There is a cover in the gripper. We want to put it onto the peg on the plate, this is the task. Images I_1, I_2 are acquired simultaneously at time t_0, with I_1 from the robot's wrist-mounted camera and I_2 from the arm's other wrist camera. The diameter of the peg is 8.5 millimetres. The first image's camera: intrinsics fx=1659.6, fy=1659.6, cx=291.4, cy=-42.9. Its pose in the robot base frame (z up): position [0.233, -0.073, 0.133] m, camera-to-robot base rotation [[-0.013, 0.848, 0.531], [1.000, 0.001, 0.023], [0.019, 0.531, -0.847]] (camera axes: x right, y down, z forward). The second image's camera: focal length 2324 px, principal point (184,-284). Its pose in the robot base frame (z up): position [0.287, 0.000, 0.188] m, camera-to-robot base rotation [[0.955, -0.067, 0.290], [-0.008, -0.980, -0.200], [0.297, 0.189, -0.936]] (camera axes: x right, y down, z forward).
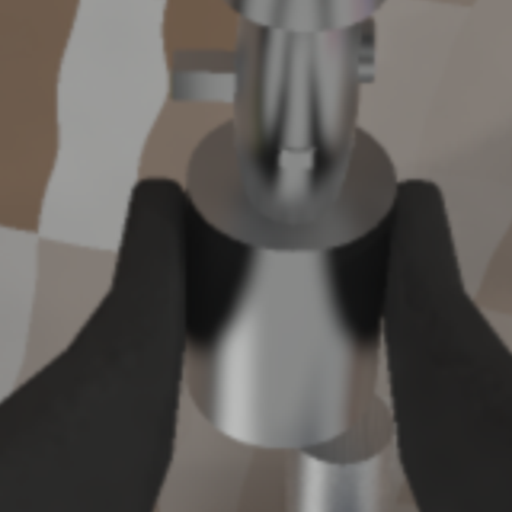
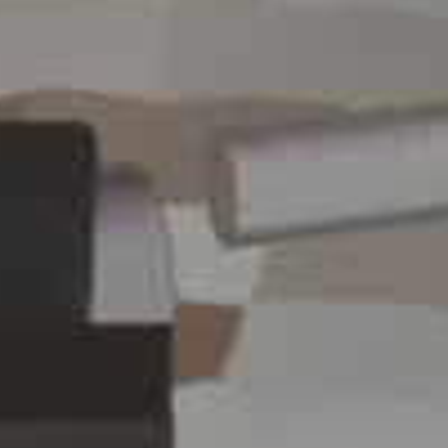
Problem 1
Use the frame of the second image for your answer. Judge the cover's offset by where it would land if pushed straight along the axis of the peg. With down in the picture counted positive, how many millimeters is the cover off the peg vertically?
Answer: 4.5 mm

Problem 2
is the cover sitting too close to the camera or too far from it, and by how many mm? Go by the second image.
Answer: too far from the camera, 1.7 mm

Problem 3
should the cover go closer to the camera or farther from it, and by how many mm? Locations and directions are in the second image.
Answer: closer to the camera, 1.7 mm

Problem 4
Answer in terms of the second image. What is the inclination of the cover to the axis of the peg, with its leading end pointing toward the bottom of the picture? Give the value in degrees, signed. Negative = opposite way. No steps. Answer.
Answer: 0.2

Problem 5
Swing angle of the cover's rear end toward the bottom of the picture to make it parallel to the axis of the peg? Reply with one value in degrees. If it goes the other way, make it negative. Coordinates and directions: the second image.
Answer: 0.2

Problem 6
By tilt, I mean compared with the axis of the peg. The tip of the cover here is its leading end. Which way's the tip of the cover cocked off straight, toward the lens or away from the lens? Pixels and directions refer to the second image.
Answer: Away

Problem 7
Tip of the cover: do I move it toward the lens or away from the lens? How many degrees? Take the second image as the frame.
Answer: Toward the lens, 3.4°
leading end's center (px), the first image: (281,373)
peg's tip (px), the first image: (340,422)
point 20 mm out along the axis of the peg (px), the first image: (348,232)
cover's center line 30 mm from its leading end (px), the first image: (297,72)
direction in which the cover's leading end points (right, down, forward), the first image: [-0.04, 0.82, 0.57]
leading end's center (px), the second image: (141,265)
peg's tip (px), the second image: (219,189)
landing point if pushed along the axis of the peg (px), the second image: (221,254)
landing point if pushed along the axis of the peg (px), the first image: (280,426)
